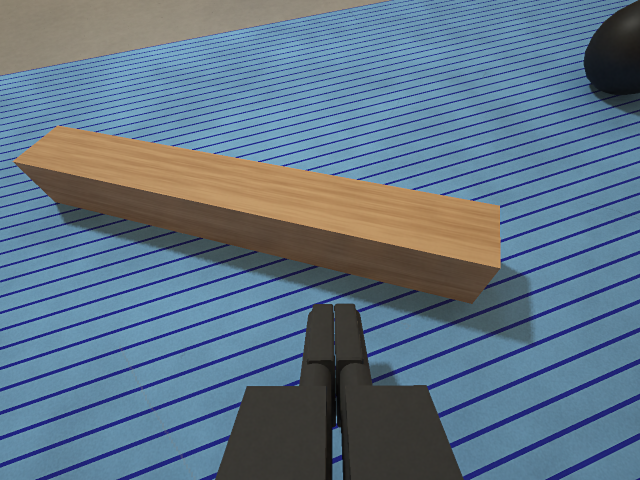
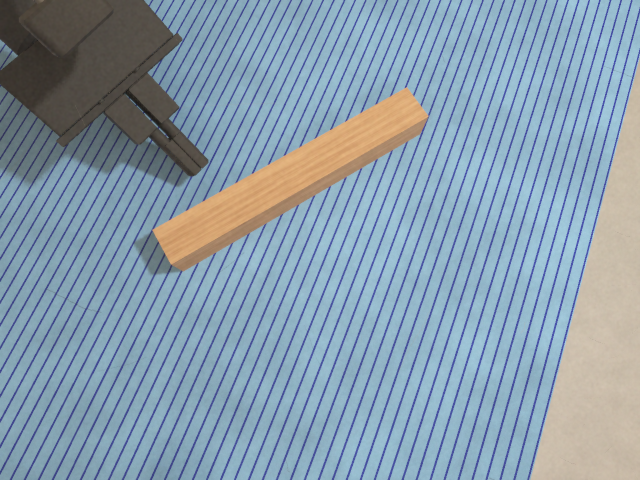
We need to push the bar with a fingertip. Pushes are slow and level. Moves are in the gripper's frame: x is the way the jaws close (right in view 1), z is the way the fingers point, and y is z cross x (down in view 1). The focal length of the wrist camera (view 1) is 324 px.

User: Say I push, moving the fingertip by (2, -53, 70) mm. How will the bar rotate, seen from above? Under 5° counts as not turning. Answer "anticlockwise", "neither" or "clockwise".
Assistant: anticlockwise

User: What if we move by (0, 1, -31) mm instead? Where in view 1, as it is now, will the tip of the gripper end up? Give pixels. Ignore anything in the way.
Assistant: (335, 396)
